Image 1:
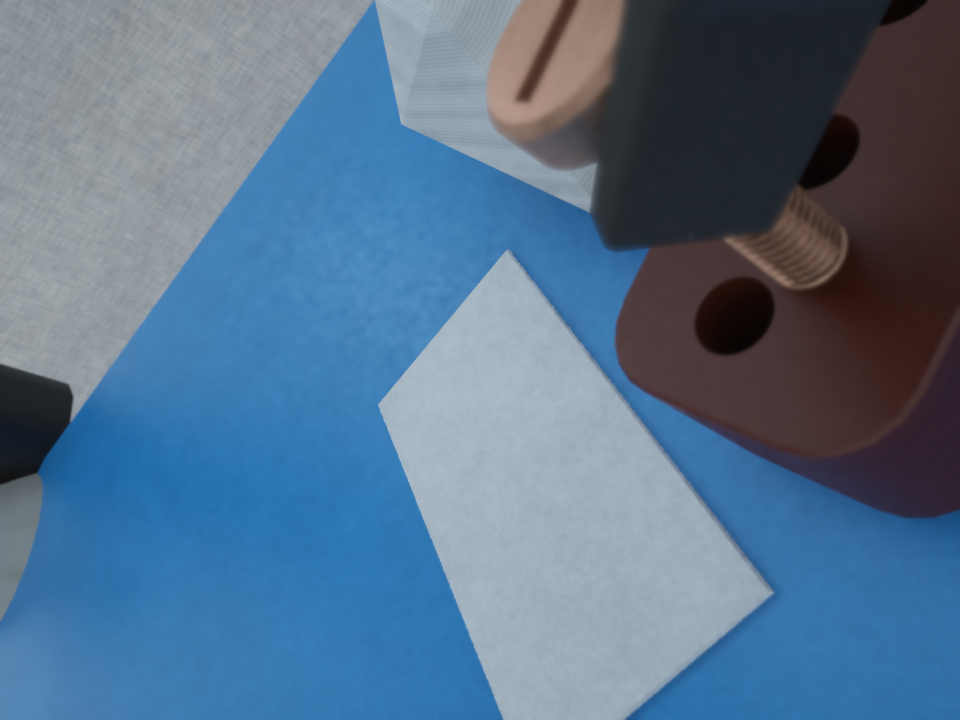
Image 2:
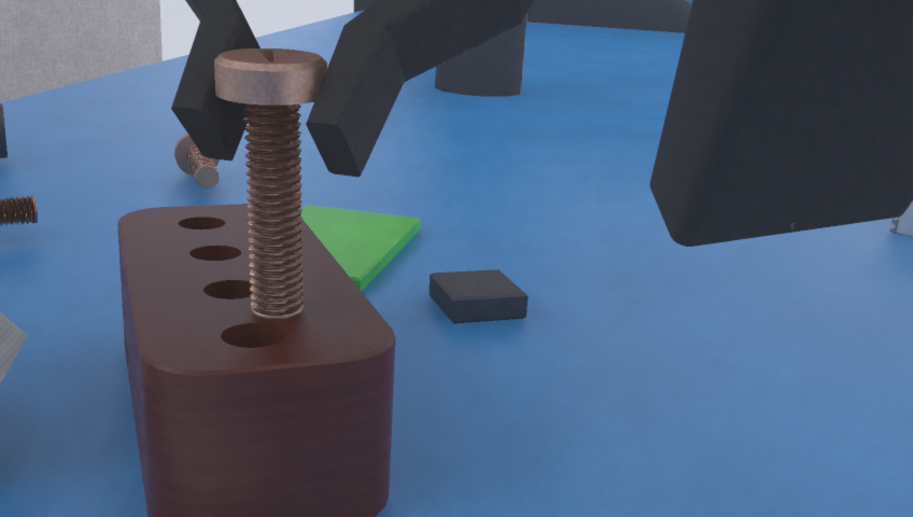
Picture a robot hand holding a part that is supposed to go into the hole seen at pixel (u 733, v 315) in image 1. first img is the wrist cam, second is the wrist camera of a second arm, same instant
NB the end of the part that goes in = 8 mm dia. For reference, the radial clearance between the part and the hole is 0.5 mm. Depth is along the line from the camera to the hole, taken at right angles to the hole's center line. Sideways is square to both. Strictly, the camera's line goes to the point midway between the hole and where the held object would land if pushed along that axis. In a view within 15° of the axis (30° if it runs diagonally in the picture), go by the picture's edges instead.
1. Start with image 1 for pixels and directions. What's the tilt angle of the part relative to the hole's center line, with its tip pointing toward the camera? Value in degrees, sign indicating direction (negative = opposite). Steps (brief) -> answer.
Tip at [808, 254]
30 mm back along its center line: [625, 94]
If it were straight, that would be at [641, 79]
The difference has a component of 2.3 px away from the camera
At about 8.09 px/mm, that's 2.3 / 8.09 = 0.3 mm
Its back end leans asin(0.3 / 30) = 1° that way, so its tip points toward the camera
Answer: 1
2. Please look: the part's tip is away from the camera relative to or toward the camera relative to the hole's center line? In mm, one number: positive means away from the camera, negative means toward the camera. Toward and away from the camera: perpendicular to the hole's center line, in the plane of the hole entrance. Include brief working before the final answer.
Image 1: tip at [808, 254], hole at [733, 315]
Image 2: tip at [277, 309], hole at [253, 334]
Let g be the gap along the axis, d the offset away from image 1's camera, and s the offset downward in image 1
s ≈ -9.4 mm
In image 1 it looks -1.6 mm out along the axis: 0.6 g + 0.8 d + 0.08 s = -1.6
In image 2 it looks 3.7 mm out along the axis: 0.92 g + 0.1 d - 0.38 s = 3.7
Solving: g = 0.3 mm, d = -1.3 mm
Answer: -1.3
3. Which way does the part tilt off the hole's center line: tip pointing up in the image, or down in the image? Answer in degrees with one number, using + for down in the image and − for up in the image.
-3
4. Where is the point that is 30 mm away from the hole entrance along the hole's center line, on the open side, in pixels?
[552, 172]
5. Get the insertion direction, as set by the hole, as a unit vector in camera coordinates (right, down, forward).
[0.69, 0.34, 0.63]
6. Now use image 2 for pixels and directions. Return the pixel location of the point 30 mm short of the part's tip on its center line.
[272, 113]
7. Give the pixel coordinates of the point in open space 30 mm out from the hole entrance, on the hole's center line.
[251, 124]
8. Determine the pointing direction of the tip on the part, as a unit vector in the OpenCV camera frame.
[-0.05, 0.93, 0.36]
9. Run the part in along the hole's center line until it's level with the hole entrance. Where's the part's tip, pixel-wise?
[277, 311]
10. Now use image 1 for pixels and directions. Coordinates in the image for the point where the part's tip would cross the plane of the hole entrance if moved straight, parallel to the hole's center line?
[810, 255]
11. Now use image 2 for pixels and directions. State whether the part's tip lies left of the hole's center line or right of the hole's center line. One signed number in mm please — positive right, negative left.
3.5
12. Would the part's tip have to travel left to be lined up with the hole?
Yes
